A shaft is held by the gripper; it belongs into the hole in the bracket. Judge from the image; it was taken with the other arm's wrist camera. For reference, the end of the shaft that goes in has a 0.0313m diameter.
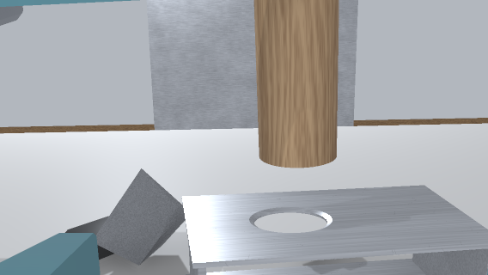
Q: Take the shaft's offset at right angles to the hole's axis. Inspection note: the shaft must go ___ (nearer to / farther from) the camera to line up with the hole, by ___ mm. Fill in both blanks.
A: Farther from, 7.6 mm

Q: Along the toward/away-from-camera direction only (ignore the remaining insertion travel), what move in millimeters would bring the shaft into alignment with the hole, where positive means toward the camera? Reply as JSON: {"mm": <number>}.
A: {"mm": -7.6}

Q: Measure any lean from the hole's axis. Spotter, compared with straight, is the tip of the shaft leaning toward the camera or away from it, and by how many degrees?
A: Away from the camera, 4.7°

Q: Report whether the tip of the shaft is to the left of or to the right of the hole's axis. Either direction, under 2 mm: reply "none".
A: Right

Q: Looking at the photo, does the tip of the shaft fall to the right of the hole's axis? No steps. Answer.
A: Yes

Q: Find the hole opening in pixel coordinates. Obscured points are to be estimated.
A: x=290, y=219

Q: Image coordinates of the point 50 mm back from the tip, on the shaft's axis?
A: x=296, y=26

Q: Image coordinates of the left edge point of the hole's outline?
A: x=254, y=218

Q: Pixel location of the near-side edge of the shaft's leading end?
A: x=298, y=167

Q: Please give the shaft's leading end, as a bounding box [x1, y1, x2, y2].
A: [259, 144, 336, 167]

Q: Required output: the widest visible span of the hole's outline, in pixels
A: 73 px

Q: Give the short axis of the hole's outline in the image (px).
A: 23 px

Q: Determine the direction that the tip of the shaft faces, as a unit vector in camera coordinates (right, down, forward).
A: [0.01, 0.91, 0.41]

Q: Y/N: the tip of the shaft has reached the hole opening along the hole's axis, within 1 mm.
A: No

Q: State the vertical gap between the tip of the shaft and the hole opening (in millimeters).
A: 29.5 mm

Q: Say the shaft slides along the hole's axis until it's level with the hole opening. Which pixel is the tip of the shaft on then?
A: x=297, y=225

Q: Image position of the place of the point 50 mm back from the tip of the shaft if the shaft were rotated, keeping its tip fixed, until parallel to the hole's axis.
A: x=299, y=25

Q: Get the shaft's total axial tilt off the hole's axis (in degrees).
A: 4.8 degrees
